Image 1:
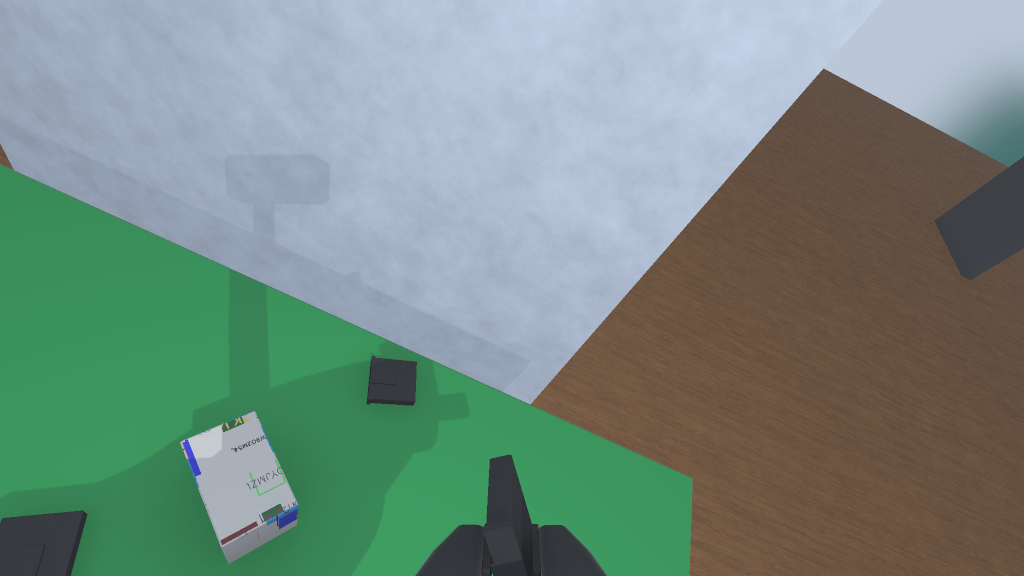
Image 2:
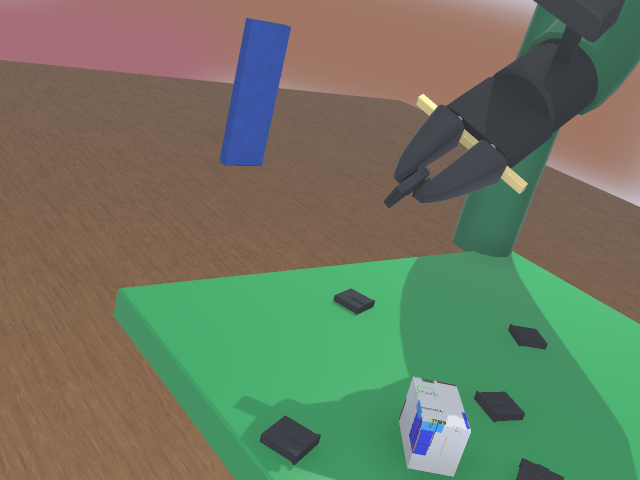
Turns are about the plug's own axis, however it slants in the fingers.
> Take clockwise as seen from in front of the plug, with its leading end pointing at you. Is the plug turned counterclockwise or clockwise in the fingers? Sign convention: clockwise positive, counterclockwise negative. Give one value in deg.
+14
